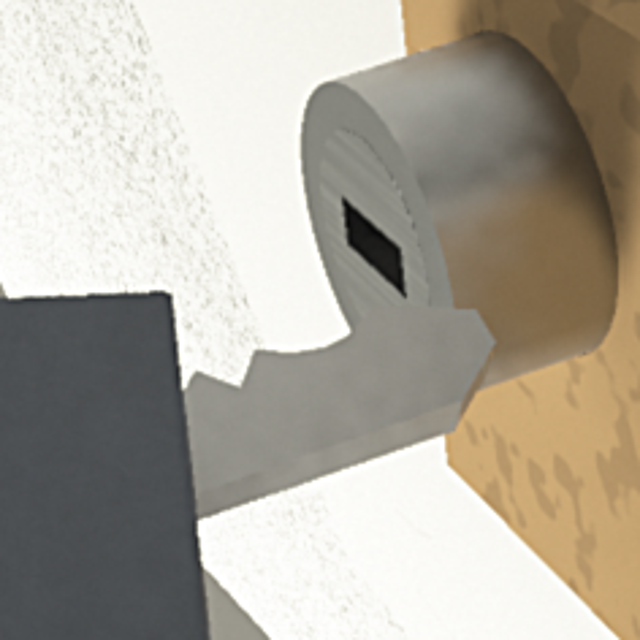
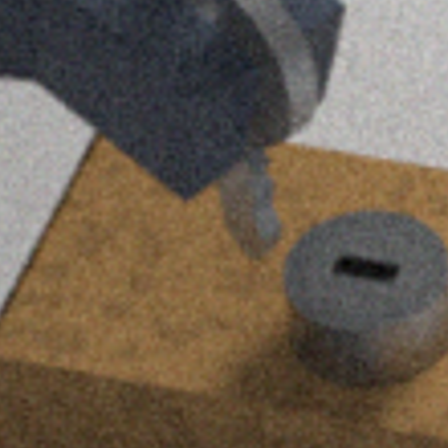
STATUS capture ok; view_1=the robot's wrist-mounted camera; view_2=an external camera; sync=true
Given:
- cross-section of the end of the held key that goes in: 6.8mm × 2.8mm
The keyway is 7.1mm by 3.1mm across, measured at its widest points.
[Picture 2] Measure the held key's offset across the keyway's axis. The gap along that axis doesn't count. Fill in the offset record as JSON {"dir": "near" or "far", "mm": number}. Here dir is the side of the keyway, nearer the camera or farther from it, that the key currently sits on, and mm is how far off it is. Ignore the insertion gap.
{"dir": "far", "mm": 4.7}

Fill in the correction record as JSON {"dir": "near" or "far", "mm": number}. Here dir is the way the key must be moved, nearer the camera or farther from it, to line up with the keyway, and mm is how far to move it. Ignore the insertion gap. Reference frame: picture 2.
{"dir": "near", "mm": 4.7}

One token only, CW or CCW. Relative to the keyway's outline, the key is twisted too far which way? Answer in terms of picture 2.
CW

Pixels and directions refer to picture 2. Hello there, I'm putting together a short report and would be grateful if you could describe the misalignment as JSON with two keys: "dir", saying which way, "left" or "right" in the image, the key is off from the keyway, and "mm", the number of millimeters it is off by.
{"dir": "left", "mm": 11.1}
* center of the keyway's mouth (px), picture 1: (374, 246)
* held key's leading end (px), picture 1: (481, 341)
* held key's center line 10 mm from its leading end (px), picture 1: (294, 406)
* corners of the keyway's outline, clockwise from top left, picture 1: (341, 194), (402, 248), (407, 299), (347, 244)
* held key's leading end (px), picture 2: (258, 251)
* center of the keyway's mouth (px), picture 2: (366, 269)
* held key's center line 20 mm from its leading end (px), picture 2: (237, 114)
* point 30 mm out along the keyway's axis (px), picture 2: (340, 60)
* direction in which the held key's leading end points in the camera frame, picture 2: [0.03, 0.67, 0.74]
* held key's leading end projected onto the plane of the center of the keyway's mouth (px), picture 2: (258, 252)
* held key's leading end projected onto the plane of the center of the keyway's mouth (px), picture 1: (484, 340)
